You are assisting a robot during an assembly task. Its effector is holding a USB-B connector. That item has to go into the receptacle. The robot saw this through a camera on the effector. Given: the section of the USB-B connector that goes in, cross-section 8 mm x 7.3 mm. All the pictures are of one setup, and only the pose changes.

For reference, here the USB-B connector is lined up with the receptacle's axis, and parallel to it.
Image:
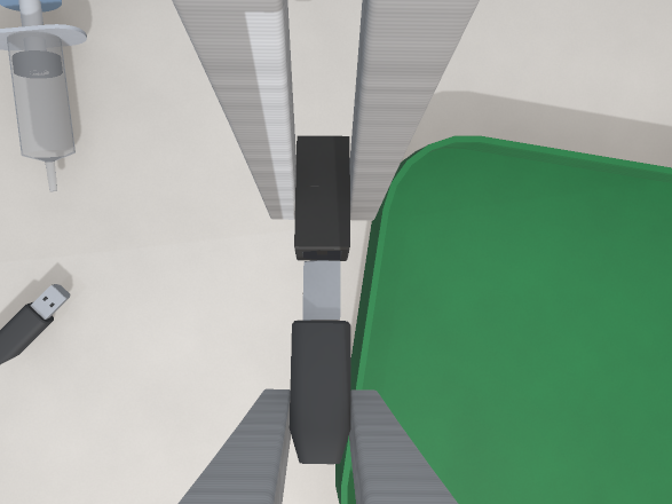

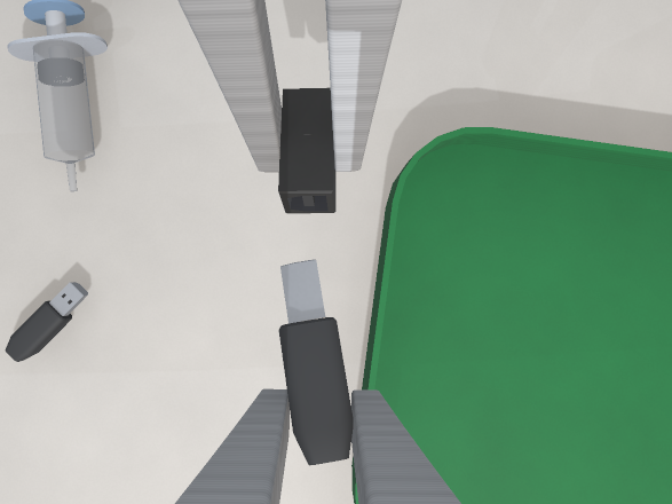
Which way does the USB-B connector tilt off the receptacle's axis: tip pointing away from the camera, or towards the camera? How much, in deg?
Towards, 2.5°

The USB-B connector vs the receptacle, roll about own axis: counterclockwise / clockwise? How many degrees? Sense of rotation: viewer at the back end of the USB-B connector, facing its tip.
Clockwise, 3.8°

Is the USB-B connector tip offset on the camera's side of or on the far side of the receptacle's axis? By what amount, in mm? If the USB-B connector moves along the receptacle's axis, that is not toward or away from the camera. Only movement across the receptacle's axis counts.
Far side, 3.4 mm

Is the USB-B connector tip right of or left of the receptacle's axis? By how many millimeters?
Left, 1.6 mm

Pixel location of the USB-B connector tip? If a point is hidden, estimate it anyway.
(298, 266)

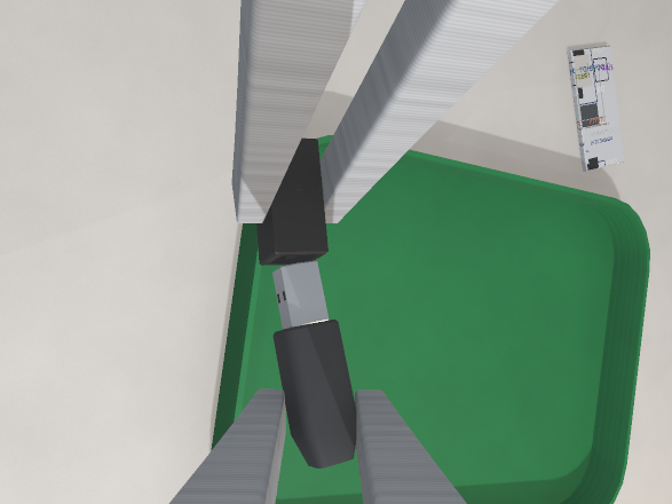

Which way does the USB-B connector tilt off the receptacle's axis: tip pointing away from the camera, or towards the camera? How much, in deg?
Towards, 1.8°

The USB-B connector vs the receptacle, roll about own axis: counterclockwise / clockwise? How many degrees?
Clockwise, 1.2°

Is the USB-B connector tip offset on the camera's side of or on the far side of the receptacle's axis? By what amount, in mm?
Camera's side, 0.1 mm

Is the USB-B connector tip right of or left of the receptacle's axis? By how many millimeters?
Left, 0.1 mm

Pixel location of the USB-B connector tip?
(293, 266)

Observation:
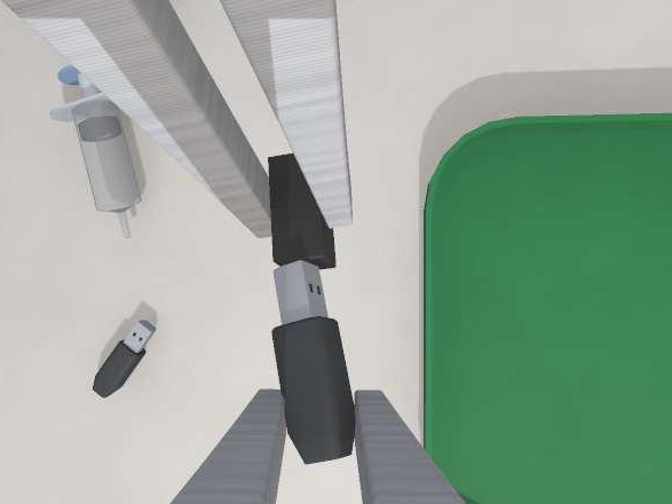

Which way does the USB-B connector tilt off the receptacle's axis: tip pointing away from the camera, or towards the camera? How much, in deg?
Away, 2.2°

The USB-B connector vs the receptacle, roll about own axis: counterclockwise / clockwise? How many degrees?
Counterclockwise, 11.7°

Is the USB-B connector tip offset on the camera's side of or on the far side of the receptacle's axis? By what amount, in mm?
Camera's side, 4.4 mm

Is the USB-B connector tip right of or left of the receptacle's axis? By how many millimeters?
Left, 2.4 mm

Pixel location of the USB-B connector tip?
(294, 267)

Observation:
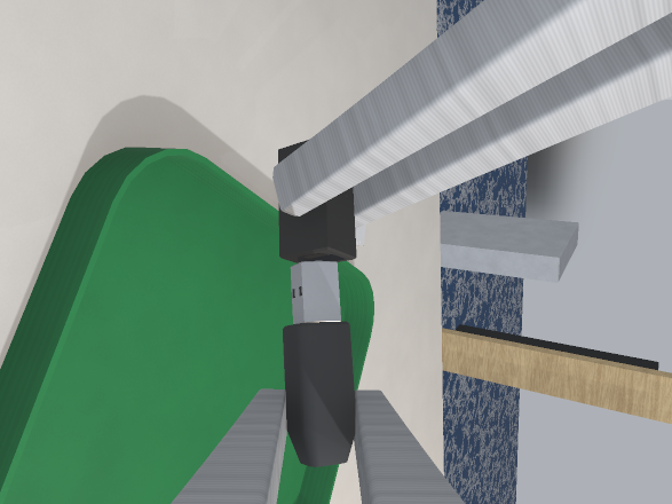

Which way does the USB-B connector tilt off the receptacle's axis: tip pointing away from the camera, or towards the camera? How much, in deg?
Towards, 4.5°

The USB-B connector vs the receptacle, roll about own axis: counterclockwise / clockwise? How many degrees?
Counterclockwise, 31.9°

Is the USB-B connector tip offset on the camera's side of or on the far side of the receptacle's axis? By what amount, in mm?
Camera's side, 0.6 mm

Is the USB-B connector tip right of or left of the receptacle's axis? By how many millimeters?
Left, 1.3 mm

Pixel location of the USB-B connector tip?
(312, 264)

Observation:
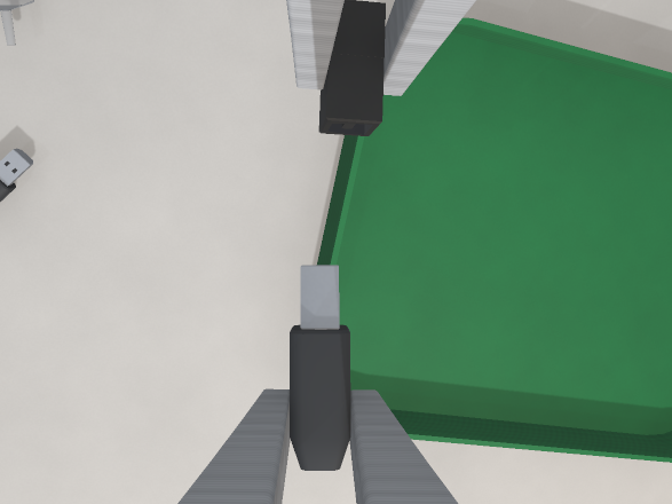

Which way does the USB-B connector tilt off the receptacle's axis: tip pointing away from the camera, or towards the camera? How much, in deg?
Towards, 0.6°

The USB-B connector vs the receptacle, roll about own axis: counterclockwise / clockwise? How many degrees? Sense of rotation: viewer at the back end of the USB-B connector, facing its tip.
Counterclockwise, 7.4°

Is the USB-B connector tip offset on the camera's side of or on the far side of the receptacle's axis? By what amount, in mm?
Camera's side, 2.6 mm

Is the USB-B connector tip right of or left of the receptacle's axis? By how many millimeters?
Left, 4.9 mm

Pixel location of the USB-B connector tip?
(319, 265)

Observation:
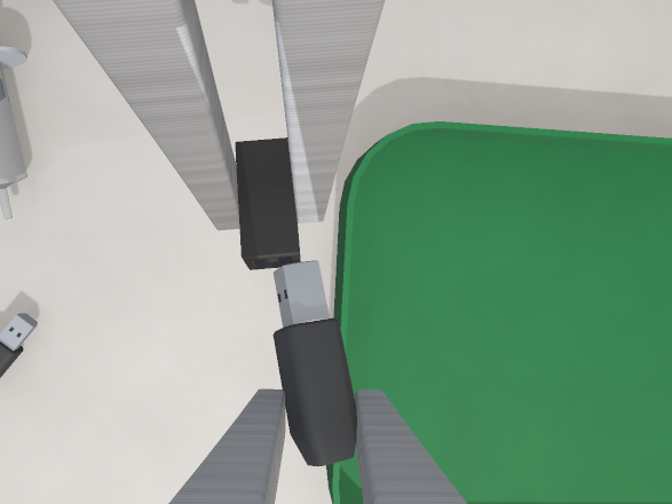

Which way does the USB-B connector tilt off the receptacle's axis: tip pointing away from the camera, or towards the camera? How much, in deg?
Towards, 0.2°

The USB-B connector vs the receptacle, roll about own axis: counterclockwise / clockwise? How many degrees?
Clockwise, 24.5°

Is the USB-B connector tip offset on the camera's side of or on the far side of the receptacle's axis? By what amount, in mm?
Far side, 2.4 mm

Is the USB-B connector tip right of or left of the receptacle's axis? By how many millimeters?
Right, 4.3 mm

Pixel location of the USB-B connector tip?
(294, 266)
